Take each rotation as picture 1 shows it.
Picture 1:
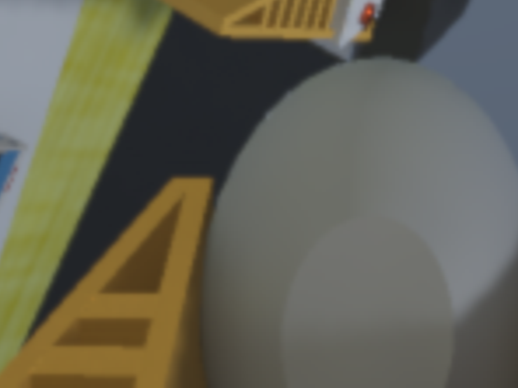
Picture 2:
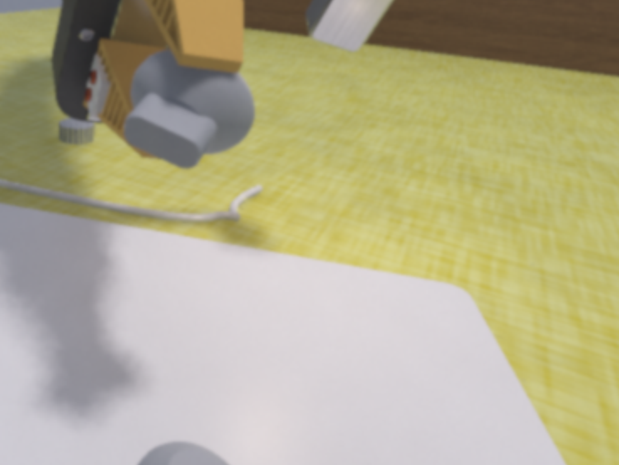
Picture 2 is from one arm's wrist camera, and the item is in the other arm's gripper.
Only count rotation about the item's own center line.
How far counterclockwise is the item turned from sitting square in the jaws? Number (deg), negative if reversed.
-4
